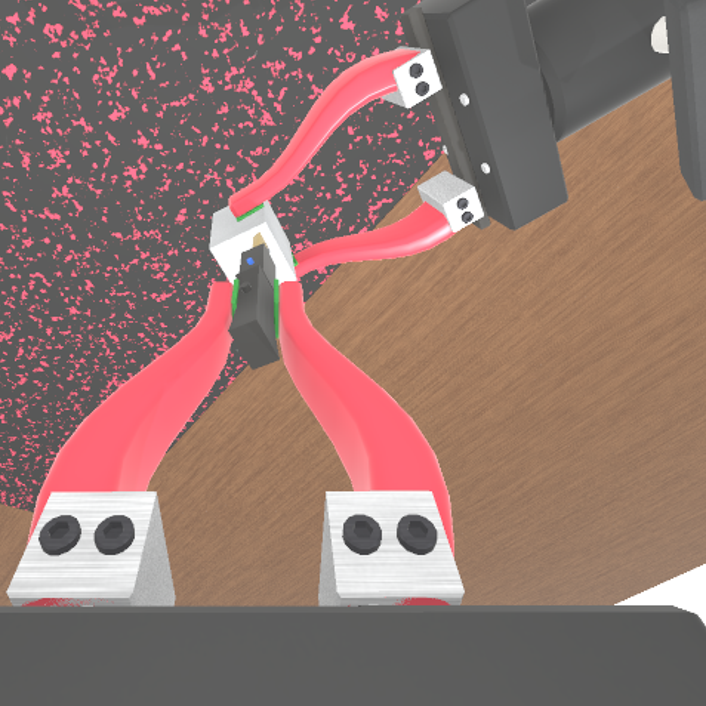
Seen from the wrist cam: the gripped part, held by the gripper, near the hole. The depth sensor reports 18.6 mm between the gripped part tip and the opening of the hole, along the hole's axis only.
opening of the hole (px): (262, 247)
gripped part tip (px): (259, 240)
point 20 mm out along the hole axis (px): (264, 268)
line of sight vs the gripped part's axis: 23.7 degrees
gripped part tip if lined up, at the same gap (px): (264, 267)
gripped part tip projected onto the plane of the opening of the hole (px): (258, 221)
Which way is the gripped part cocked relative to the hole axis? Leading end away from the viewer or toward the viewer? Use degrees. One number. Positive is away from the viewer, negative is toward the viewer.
2.3
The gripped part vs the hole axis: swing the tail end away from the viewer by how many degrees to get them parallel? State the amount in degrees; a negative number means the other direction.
2.3
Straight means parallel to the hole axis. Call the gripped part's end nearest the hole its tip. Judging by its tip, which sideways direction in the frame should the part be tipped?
Left
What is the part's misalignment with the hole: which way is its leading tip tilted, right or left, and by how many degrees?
Right, 3.0 degrees
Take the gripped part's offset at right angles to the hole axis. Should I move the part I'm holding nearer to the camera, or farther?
I should move it farther.
